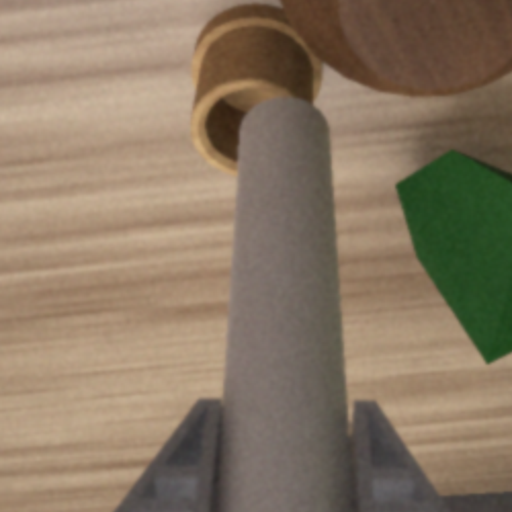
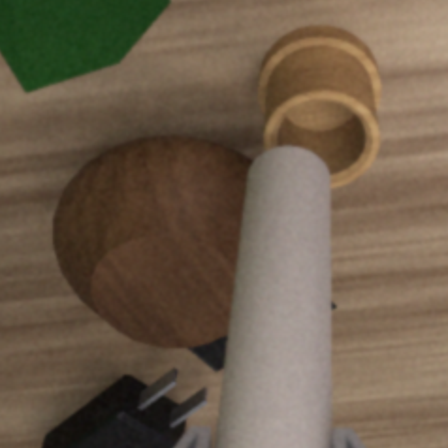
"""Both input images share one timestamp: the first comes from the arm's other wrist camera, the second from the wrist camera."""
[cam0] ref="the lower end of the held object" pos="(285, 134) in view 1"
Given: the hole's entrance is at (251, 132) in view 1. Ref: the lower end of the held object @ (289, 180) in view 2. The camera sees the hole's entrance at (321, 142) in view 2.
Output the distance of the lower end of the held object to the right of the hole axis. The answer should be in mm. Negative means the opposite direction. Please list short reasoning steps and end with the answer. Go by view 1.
Tip at (285, 134), hole at (251, 132)
Gap along the axis ≈ 7.5 mm
Pushed straight in, it lands at (285, 112)
Its miss has a component of 32.6 px to the right
Scale that way ≈ 4.79 px/mm
Offset = 32.6 / 4.79 = 6.8 mm
Final answer: 6.8
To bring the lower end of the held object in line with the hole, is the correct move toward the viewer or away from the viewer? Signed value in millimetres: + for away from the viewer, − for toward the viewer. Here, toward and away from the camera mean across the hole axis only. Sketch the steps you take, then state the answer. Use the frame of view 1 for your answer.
View 1: tip at (285, 134), hole at (251, 132)
View 2: tip at (289, 180), hole at (321, 142)
Let g be the gap along the axis, d the offset away from view 1's camera, and s the offset to the right in view 1
s ≈ 6.8 mm
In view 1 it looks -0.1 mm out along the axis: 0.6 g + 0.8 d - 0.02 s = -0.1
In view 2 it looks 7.9 mm out along the axis: 0.54 g - 0.83 d - 0.12 s = 7.9
Solving: g = 7.5 mm, d = -5.6 mm
Final answer: 5.6
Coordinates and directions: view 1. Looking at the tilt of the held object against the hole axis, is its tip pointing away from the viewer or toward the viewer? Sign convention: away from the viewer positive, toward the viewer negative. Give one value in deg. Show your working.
Tip at (285, 134)
50 mm back along its center line: (285, 319)
If it were straight, that would be at (276, 321)
The difference has a component of 2.9 px toward the viewer
At about 4.27 px/mm, that's 2.9 / 4.27 = 0.7 mm
Its rear end leans asin(0.7 / 50) = 1° that way, so its tip points away from the viewer
Final answer: 1
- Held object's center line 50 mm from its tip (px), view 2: (279, 351)
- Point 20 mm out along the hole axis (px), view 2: (324, 196)
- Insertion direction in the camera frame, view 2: [-0.03, -0.61, 0.79]
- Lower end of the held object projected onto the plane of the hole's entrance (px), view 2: (289, 161)
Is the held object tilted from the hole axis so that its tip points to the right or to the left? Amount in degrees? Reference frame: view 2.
Right, 2°
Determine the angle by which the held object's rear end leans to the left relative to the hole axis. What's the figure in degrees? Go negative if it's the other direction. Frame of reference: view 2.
2
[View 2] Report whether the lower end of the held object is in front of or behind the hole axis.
Behind
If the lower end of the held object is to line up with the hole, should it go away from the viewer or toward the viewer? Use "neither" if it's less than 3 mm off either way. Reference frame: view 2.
Toward
